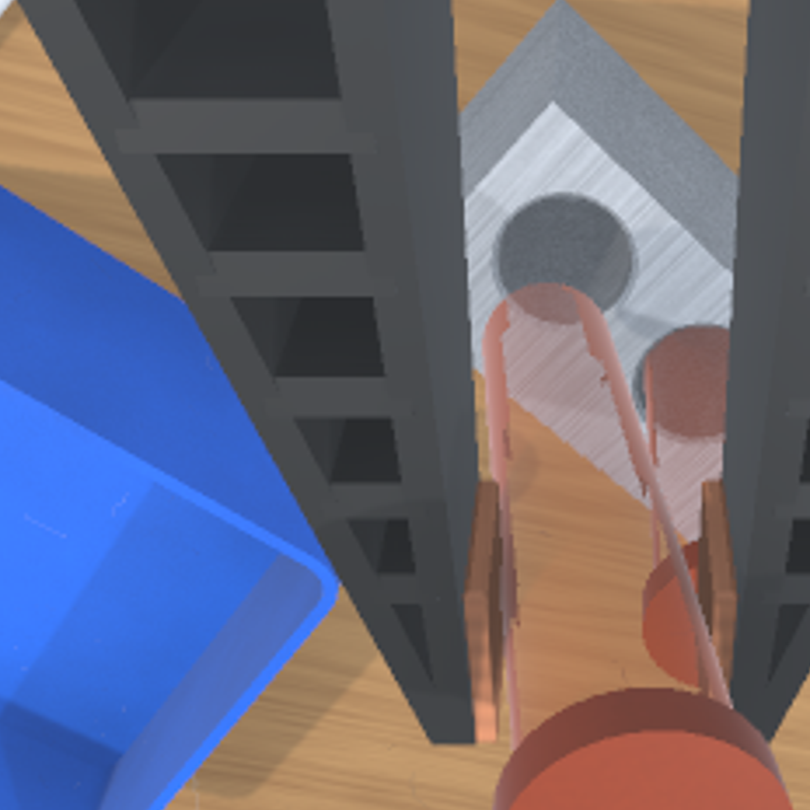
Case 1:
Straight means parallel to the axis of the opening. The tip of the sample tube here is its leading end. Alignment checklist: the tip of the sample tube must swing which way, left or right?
right
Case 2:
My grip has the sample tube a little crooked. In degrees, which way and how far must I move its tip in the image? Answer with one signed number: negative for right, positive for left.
-5.0°
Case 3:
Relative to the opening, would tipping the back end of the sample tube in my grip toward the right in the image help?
No
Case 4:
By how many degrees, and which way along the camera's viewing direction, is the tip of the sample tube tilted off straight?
9.7° away from the camera
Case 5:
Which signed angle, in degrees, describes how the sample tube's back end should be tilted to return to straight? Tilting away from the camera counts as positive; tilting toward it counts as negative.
+9.7°
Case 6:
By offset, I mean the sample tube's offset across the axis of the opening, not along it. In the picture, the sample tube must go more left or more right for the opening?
More right
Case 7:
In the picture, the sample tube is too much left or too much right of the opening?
Too much left
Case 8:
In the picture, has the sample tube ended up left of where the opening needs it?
Yes
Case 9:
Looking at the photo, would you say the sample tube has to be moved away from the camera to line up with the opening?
No
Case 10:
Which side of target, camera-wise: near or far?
Far.
